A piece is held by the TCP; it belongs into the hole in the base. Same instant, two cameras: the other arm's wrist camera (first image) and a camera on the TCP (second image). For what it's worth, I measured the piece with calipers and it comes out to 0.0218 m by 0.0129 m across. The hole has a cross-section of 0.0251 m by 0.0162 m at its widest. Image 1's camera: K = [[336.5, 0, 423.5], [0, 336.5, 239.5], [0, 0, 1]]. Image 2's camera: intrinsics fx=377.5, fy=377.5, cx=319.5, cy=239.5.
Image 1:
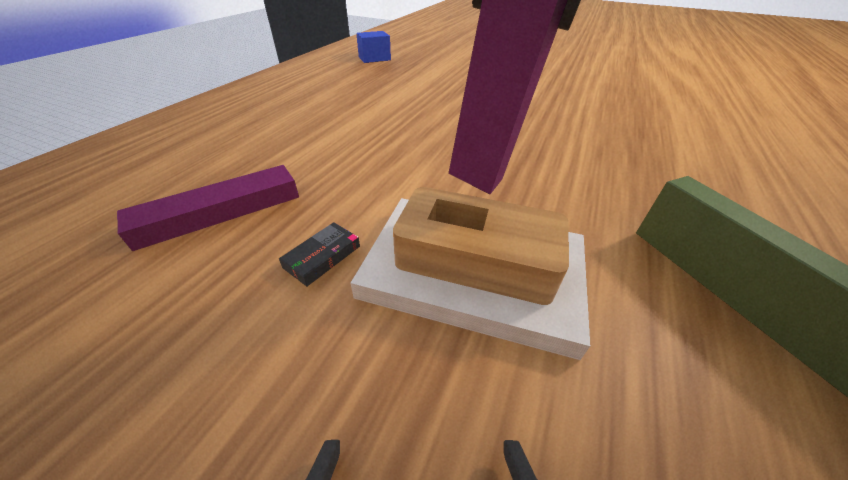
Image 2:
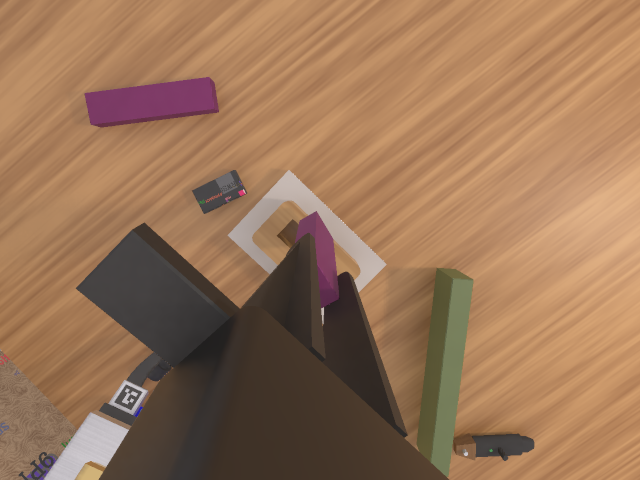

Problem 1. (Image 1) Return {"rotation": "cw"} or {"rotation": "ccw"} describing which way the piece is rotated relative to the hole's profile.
{"rotation": "cw"}

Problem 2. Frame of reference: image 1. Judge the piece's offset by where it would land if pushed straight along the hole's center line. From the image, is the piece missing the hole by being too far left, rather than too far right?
No

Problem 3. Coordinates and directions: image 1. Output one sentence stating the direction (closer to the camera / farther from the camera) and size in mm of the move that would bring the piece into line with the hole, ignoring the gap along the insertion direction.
Move it 14.4 mm closer to the camera.

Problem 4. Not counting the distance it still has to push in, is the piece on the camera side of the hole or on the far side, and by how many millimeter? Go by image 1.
On the far side, 14.4 mm.

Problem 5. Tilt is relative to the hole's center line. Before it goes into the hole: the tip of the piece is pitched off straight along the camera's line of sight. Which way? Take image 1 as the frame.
Away from the lens

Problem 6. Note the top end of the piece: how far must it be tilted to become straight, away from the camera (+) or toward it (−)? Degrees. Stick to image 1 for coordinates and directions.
8°

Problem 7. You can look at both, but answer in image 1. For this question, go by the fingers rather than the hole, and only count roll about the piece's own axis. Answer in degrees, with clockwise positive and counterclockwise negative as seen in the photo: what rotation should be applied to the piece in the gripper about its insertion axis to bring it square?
-13°

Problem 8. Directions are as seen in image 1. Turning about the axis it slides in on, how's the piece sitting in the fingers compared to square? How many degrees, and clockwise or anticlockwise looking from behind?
13 degrees clockwise

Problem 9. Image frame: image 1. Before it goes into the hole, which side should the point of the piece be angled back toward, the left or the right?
It should be angled back toward the right.

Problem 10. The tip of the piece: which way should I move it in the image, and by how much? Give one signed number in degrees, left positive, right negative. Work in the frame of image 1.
-6°

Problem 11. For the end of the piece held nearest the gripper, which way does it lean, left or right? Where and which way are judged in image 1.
right
